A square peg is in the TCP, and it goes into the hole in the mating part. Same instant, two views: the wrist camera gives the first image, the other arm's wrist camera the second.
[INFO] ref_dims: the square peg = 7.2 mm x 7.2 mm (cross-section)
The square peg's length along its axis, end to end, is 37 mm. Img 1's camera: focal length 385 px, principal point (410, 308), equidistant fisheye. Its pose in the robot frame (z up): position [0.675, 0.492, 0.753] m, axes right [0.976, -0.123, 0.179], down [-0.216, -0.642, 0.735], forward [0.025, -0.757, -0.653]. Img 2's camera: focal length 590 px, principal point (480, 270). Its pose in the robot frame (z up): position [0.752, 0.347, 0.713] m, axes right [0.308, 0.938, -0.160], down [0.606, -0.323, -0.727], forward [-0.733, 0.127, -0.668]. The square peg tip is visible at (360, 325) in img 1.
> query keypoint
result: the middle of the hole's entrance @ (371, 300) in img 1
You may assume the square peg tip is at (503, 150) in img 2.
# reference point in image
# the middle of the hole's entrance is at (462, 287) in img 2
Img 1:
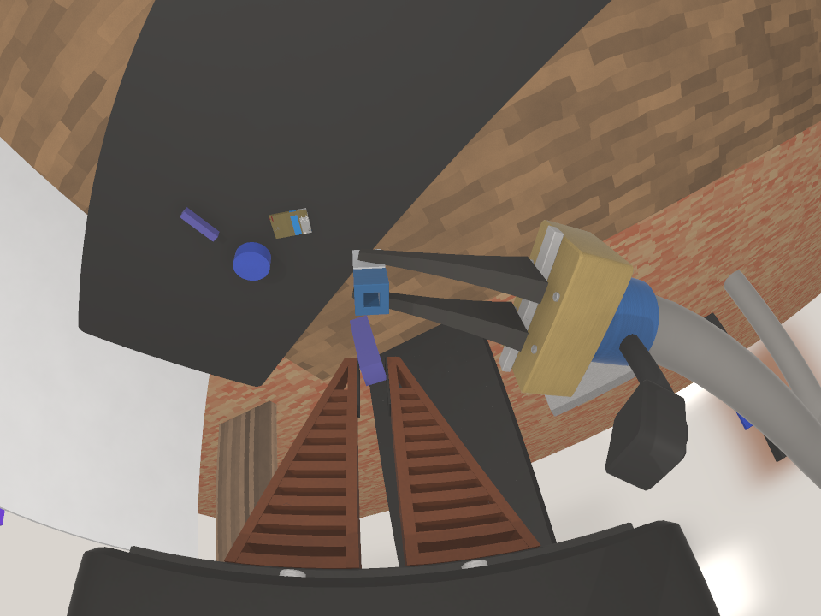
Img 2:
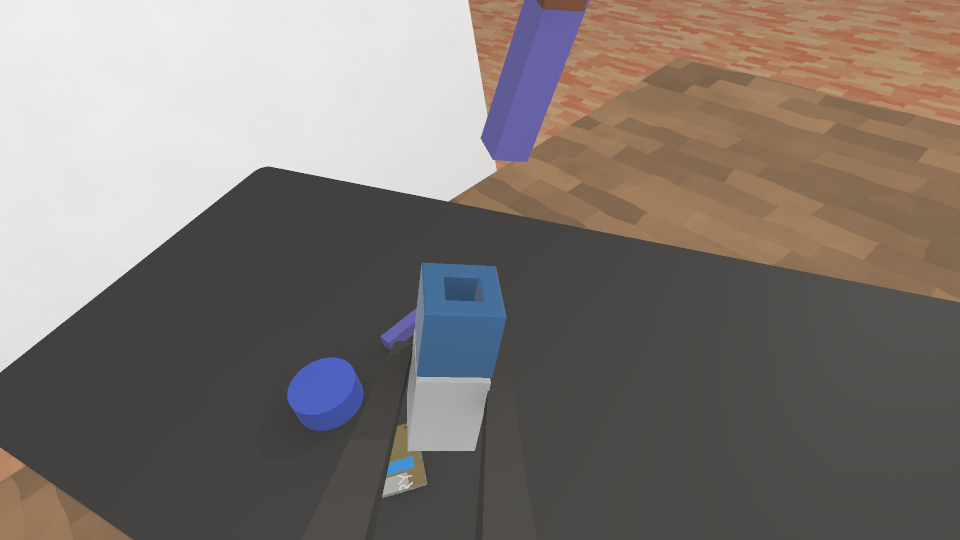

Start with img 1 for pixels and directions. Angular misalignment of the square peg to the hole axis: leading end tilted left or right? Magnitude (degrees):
left, 5 degrees

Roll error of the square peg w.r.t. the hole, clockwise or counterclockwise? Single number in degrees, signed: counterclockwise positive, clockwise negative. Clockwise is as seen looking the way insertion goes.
+14

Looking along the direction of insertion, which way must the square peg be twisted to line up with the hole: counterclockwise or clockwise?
clockwise

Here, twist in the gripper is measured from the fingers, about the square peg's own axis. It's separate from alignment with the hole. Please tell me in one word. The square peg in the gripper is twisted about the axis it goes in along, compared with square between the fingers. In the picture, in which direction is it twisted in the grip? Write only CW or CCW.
CCW

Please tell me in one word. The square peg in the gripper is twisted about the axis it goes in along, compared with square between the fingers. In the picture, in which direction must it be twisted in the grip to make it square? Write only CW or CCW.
CW

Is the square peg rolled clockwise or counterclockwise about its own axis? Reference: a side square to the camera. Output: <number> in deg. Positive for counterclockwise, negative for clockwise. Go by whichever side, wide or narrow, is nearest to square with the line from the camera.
+3

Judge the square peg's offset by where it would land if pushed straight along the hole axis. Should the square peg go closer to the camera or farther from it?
Farther

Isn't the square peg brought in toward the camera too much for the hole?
Yes

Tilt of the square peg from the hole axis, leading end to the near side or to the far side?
far side

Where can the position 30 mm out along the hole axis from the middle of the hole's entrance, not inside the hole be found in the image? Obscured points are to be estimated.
(376, 335)

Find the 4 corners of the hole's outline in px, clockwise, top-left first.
(363, 293), (379, 292), (379, 306), (364, 307)

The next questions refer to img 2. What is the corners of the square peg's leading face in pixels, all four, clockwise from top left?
(480, 138), (513, 140), (527, 161), (492, 160)

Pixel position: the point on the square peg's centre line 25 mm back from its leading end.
(549, 20)

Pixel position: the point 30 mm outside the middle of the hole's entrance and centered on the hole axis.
(484, 160)

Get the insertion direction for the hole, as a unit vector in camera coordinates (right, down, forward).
[-0.15, 0.78, 0.61]

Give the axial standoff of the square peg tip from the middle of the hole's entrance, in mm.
29 mm

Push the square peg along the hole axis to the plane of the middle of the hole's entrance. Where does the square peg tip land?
(481, 270)

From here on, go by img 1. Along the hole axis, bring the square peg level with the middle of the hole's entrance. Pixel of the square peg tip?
(358, 292)
